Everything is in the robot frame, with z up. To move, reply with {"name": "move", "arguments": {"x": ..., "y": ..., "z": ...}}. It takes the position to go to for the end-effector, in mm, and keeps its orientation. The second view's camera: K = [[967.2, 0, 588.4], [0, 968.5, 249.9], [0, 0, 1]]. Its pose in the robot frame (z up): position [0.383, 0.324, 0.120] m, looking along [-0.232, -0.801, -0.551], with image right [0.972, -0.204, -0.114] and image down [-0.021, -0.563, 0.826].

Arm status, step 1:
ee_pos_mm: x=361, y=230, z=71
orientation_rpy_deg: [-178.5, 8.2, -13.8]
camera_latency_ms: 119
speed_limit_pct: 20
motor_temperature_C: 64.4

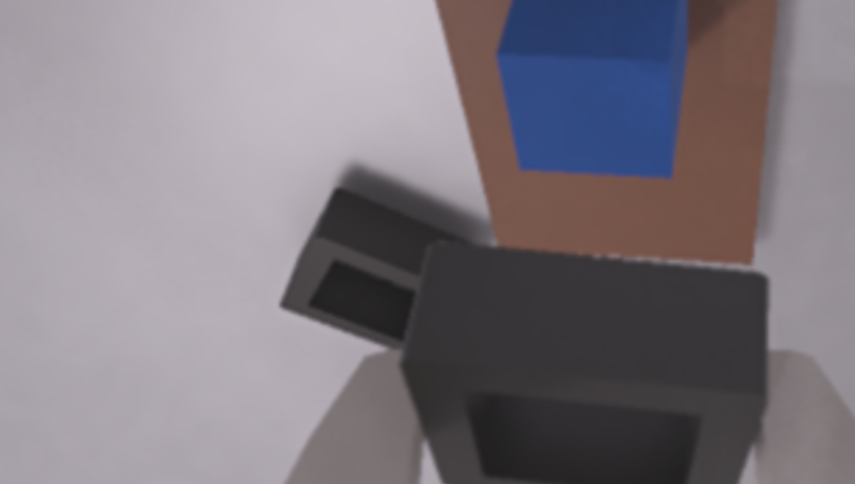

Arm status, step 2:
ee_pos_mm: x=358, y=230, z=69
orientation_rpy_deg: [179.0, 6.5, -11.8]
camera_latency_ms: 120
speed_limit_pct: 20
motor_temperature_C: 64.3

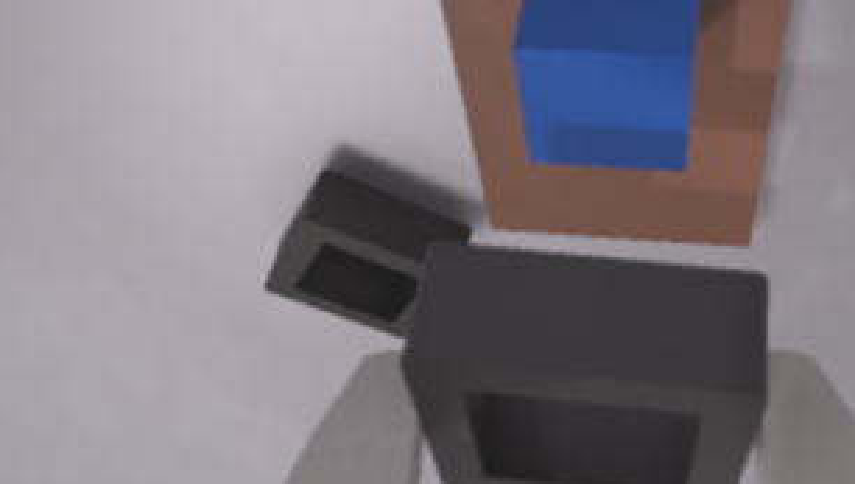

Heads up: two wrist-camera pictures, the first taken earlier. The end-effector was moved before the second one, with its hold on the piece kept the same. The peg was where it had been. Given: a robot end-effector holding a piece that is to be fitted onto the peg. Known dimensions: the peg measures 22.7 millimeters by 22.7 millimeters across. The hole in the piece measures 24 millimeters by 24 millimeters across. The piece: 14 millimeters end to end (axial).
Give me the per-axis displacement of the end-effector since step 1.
x=-3, y=0, z=-2
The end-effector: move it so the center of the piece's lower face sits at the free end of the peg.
{"name": "move", "arguments": {"x": 356, "y": 232, "z": 36}}
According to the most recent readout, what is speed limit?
20%
